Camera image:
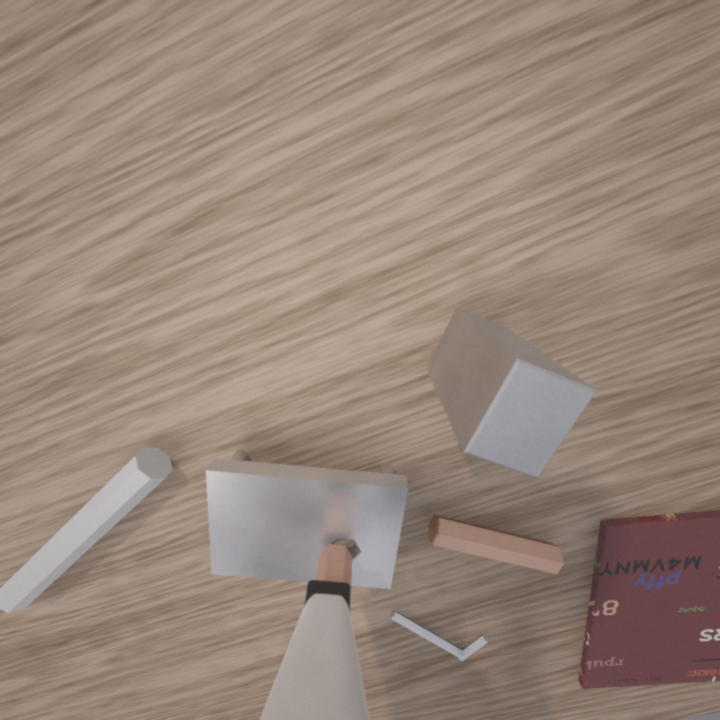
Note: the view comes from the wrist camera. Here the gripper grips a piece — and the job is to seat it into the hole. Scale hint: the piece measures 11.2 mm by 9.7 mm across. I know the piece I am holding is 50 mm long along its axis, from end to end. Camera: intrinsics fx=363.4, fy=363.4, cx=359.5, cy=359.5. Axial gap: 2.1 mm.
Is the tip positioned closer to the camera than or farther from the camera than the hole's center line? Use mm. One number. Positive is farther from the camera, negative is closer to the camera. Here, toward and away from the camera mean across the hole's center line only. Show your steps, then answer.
Tip at [336, 554], hole at [344, 550]
Gap along the axis ≈ 2.1 mm
Pushed straight in, it lands at [336, 549]
Its miss has a component of 0.7 px closer to the camera
Scale that way ≈ 2.22 px/mm
Offset = 0.7 / 2.22 = 0.3 mm
So: -0.3
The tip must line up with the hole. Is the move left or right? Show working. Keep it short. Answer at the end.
Tip at [336, 554], hole at [344, 550]
Gap along the axis ≈ 2.1 mm
Pushed straight in, it lands at [336, 549]
Its miss has a component of 7.6 px left
Scale that way ≈ 2.91 px/mm
Offset = 7.6 / 2.91 = 2.6 mm
So: Right
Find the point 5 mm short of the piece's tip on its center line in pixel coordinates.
[334, 567]
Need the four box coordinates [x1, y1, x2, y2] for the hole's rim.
[328, 538, 359, 561]
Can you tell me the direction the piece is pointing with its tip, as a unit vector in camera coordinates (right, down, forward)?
[0.01, -0.34, 0.94]
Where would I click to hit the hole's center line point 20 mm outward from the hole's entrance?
[340, 607]
